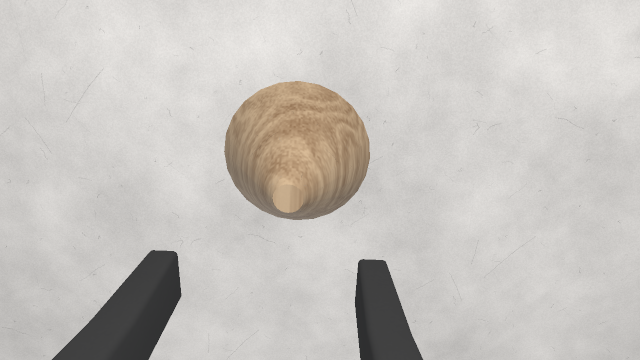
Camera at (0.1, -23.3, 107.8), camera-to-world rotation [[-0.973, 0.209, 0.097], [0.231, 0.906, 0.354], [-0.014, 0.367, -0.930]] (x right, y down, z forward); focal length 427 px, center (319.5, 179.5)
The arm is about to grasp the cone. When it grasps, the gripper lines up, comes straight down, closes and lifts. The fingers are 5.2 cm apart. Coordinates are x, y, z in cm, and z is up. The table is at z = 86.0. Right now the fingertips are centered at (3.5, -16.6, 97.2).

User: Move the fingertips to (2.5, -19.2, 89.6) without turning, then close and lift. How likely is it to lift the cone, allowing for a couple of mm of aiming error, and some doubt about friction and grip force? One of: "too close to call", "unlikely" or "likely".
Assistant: unlikely

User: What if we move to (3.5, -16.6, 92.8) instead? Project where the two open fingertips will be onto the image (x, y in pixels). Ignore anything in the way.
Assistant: (215, 210) and (349, 216)

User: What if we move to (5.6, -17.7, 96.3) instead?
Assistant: (111, 240) and (279, 247)
